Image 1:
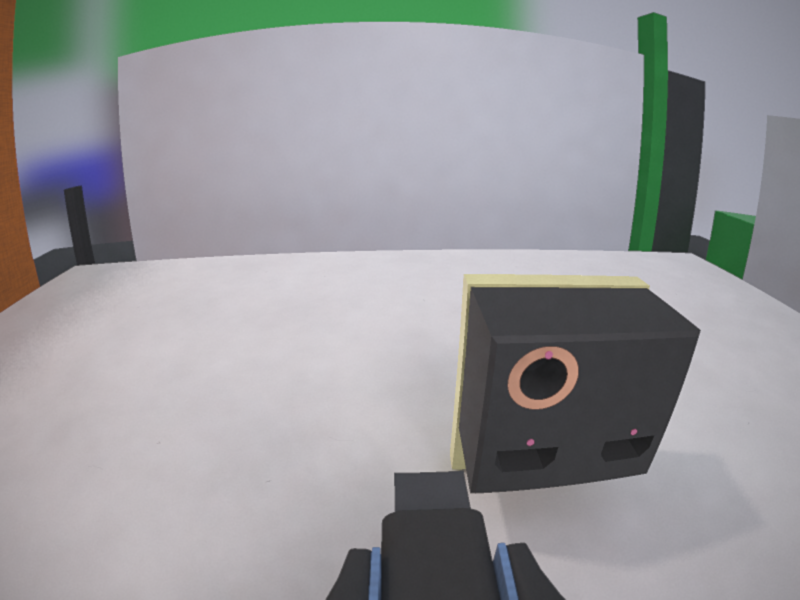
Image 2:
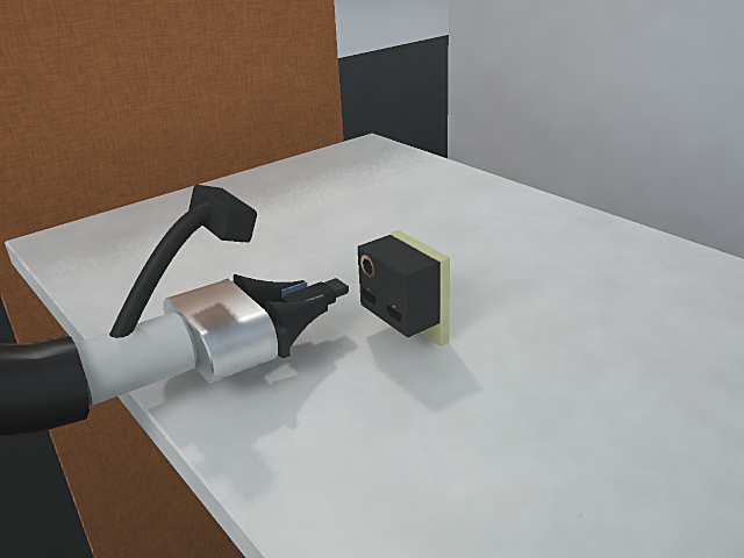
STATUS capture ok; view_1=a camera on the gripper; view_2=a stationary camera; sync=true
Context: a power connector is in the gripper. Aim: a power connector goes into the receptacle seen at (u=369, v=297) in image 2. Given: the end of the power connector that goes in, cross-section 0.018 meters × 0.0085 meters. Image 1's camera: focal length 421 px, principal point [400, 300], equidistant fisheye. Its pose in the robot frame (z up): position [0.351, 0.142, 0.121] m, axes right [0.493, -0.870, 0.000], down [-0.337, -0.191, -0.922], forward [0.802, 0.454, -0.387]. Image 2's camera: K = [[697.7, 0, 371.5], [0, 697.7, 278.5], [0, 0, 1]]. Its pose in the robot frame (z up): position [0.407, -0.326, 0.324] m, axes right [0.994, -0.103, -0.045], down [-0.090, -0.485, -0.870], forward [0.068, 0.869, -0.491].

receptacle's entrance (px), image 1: [525, 460]
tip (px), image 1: [428, 482]
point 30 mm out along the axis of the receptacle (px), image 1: [552, 544]
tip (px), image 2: [342, 286]
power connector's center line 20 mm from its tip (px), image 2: [322, 294]
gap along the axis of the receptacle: 6.8 mm
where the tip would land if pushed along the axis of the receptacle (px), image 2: [349, 283]
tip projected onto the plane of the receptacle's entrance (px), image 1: [427, 464]
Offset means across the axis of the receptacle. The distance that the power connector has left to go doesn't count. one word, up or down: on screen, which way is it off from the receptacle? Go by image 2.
up
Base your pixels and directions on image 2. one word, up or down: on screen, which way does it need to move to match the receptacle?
down
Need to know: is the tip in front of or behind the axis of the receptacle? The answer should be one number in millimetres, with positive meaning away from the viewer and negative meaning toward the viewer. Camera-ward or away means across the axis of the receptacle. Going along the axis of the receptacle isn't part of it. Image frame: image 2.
23.2
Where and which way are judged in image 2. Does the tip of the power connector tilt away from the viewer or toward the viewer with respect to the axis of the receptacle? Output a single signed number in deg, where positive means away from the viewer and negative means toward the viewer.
1
